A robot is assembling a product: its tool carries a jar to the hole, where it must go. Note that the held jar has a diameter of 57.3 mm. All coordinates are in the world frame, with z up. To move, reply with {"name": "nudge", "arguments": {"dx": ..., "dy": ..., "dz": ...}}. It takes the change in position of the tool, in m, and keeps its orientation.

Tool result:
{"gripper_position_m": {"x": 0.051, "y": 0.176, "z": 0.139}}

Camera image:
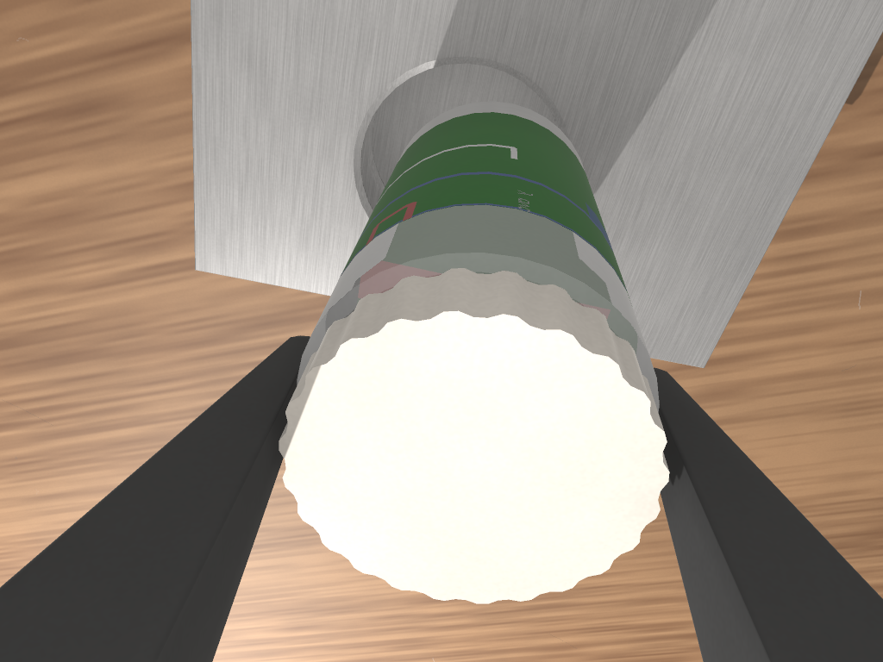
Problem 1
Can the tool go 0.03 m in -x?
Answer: {"name": "nudge", "arguments": {"dx": -0.030, "dy": 0.000, "dz": 0.000}}
